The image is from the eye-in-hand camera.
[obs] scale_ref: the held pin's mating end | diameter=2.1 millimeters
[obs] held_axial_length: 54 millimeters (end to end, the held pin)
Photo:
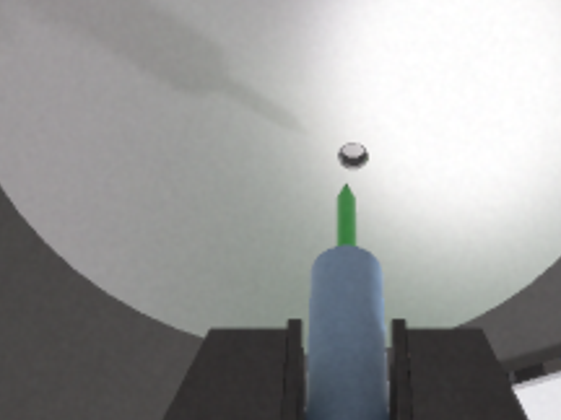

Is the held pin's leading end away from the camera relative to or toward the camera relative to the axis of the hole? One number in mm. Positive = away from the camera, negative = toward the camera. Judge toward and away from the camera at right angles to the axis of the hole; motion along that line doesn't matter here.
0.0
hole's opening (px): (353, 156)
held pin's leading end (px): (346, 184)
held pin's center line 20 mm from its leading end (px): (346, 297)
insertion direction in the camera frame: [-0.07, -0.66, 0.75]
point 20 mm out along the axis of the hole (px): (354, 260)
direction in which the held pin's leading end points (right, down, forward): [-0.07, -0.66, 0.75]
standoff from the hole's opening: 6.0 mm
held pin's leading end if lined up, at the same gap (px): (353, 185)
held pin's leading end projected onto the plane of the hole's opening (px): (345, 155)
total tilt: 0°
